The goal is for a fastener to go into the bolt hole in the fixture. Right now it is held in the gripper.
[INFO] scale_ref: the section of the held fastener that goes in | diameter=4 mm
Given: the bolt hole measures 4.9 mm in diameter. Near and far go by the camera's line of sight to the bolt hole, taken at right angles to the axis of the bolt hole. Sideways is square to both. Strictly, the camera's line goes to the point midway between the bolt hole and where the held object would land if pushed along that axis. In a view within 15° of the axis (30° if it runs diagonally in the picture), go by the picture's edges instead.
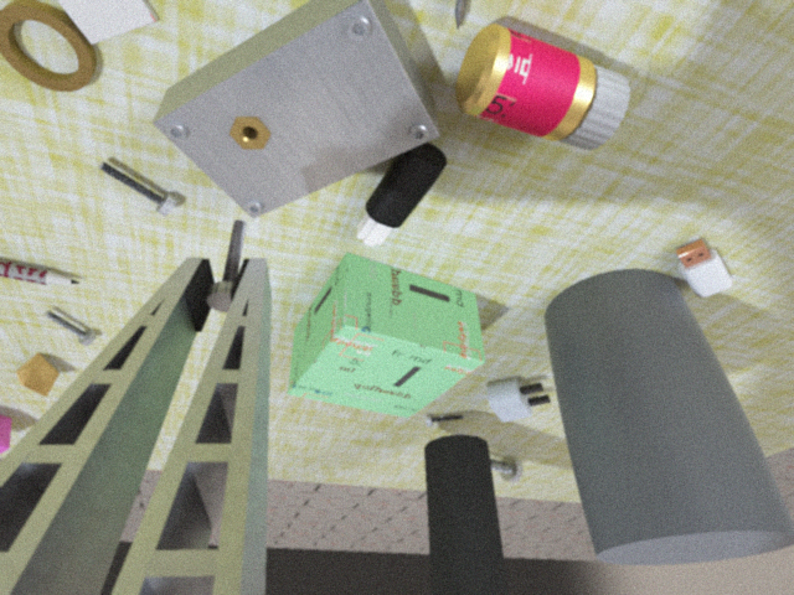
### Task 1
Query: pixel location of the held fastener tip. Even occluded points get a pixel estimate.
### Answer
(240, 223)
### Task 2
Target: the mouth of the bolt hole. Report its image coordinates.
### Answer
(249, 134)
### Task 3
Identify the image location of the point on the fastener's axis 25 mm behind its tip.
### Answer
(227, 288)
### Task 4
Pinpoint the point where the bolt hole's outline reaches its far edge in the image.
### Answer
(248, 140)
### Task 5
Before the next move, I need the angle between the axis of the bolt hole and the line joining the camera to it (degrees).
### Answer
38°
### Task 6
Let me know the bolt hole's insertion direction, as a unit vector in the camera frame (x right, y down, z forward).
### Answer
[-0.02, -0.80, 0.60]
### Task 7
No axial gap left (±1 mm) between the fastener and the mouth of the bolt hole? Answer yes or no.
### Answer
no
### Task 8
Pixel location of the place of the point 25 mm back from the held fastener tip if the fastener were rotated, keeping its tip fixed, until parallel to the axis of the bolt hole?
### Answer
(225, 289)
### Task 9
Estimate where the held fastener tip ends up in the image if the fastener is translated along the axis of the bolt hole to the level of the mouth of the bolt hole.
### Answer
(255, 154)
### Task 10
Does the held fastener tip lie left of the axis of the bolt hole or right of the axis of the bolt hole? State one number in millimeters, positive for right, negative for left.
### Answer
3
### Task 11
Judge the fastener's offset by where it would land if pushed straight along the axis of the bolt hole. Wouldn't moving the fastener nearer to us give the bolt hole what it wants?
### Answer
Yes
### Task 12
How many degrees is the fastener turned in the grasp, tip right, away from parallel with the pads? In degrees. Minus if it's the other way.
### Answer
-1
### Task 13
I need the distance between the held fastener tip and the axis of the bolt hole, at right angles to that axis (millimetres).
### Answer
8 mm
